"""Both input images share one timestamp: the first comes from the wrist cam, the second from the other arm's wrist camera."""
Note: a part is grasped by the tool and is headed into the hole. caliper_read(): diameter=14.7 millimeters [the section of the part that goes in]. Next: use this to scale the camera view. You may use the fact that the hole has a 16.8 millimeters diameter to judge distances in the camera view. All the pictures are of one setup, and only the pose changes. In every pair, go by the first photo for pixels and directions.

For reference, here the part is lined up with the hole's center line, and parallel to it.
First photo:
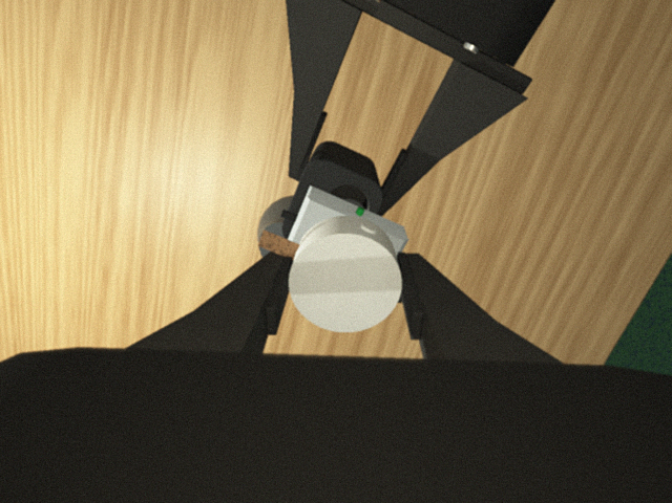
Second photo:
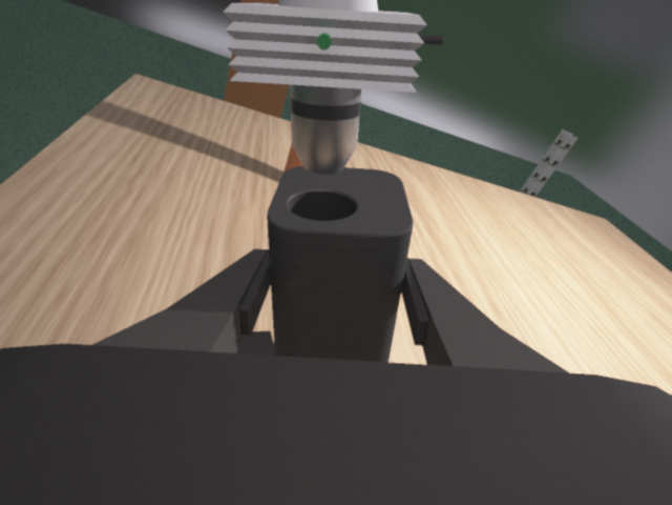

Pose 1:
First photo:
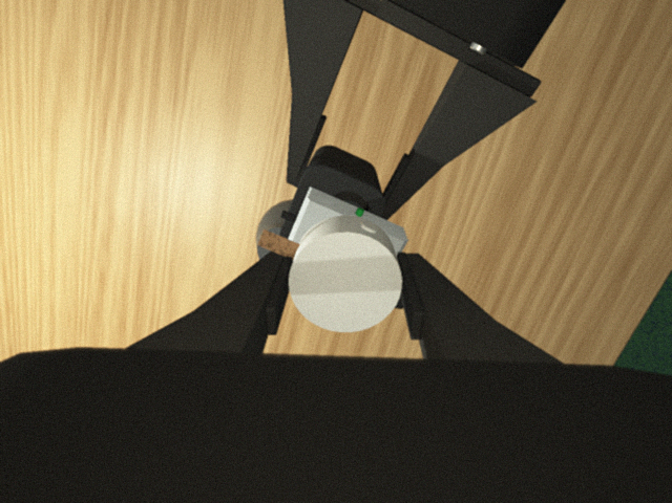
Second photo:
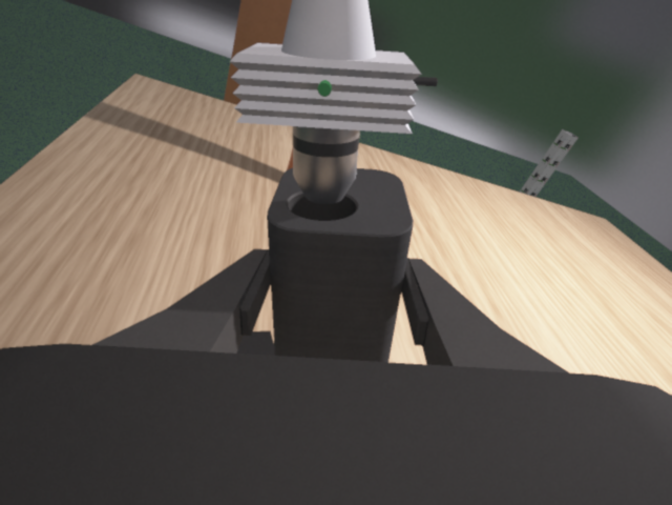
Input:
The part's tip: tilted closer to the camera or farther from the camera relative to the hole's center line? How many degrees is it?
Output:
farther, 1 degree
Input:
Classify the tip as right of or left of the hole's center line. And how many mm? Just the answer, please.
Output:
0 mm
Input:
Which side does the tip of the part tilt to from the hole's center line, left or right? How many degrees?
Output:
0 degrees
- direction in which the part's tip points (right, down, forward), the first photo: [0.02, -0.40, 0.92]
